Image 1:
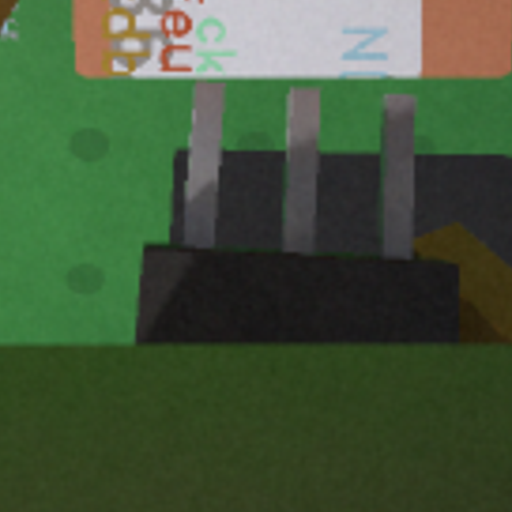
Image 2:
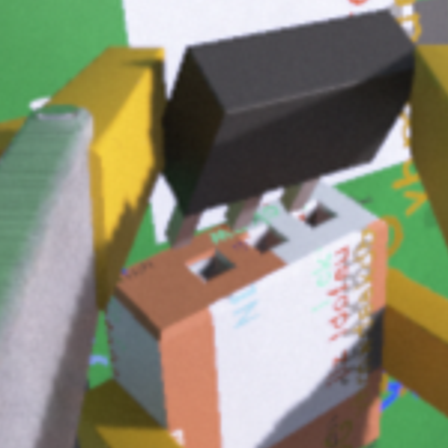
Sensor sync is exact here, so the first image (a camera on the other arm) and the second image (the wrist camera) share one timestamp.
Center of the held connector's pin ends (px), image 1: (304, 89)
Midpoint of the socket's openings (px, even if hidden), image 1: (264, 51)
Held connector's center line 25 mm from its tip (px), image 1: (294, 306)
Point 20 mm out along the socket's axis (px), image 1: (264, 205)
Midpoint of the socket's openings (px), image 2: (264, 238)
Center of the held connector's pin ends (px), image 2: (236, 221)
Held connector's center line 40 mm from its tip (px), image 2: (303, 77)
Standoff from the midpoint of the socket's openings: 6 mm
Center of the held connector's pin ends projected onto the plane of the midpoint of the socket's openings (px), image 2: (237, 245)
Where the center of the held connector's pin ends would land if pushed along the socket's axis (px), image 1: (304, 46)

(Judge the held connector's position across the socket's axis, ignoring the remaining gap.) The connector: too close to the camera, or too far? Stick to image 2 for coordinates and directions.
Too close

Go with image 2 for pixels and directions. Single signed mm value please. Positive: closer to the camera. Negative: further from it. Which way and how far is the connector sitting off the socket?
2

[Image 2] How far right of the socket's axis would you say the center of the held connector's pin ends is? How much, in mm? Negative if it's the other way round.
-5

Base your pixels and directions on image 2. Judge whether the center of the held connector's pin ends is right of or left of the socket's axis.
Left

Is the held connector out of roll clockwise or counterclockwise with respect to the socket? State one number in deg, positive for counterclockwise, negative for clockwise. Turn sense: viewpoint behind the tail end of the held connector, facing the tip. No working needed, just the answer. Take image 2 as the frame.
-5.9

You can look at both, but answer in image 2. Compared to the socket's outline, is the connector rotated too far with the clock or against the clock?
with

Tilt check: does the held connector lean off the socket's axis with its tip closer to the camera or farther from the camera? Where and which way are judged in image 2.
Farther

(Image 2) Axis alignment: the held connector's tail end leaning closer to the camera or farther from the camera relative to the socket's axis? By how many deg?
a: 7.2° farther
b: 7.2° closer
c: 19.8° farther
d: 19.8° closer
d

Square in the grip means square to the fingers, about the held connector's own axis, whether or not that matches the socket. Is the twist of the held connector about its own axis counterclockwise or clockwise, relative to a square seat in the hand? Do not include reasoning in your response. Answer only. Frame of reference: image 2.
Counterclockwise

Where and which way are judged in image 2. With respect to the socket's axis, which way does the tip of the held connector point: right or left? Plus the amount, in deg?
Left, 16.9°

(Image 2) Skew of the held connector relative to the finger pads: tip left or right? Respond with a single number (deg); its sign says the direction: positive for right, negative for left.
-17.4
